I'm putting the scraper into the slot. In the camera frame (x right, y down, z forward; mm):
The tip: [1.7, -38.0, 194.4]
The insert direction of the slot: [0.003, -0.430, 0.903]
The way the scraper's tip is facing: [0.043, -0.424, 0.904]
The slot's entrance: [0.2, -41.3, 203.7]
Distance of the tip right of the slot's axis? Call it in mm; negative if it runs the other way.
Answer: 1.5

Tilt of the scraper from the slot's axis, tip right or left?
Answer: Right

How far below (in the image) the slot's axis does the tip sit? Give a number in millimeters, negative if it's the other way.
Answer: -1.0
